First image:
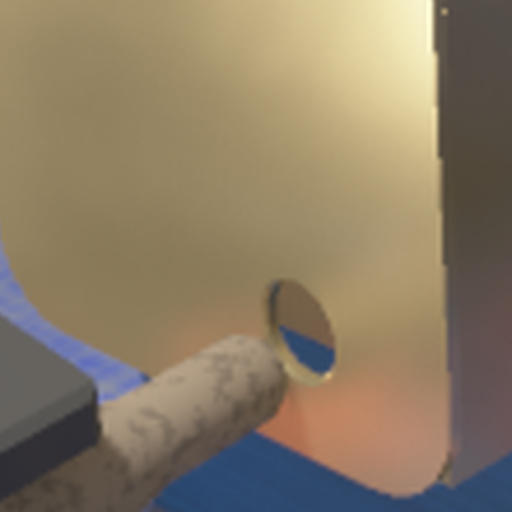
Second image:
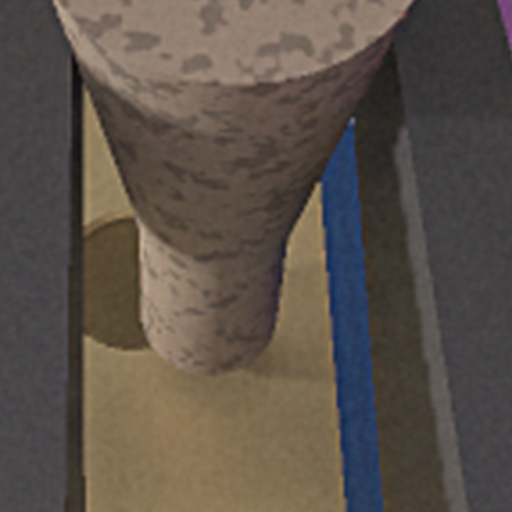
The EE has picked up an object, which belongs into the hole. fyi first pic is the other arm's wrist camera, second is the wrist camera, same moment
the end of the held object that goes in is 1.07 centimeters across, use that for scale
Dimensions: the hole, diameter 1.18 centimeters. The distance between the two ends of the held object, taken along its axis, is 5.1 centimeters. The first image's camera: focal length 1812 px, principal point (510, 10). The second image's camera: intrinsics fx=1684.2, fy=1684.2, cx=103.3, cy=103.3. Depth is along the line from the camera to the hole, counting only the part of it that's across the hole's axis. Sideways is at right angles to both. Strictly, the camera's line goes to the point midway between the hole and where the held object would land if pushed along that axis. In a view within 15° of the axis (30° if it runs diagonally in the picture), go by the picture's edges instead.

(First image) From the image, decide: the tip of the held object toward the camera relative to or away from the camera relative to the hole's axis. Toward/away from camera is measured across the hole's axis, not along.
away

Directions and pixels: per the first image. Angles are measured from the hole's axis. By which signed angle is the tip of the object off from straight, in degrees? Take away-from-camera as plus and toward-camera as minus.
+2°

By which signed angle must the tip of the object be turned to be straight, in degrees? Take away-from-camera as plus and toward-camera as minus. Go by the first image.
-2°

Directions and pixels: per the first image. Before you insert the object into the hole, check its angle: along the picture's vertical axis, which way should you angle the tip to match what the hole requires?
Down

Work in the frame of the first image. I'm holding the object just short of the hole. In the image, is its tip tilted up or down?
Up
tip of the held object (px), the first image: (261, 370)
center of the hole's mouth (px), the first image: (297, 332)
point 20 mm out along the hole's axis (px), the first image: (154, 400)
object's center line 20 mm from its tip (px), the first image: (127, 450)
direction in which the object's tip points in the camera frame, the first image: [0.62, -0.29, 0.73]
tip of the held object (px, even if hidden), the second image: (208, 325)
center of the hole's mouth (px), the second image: (135, 277)
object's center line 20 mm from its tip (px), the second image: (215, 200)
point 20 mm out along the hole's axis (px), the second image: (121, 167)
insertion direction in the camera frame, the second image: [0.07, 0.49, 0.87]
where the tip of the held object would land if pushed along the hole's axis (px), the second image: (208, 332)
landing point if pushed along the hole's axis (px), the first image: (271, 365)
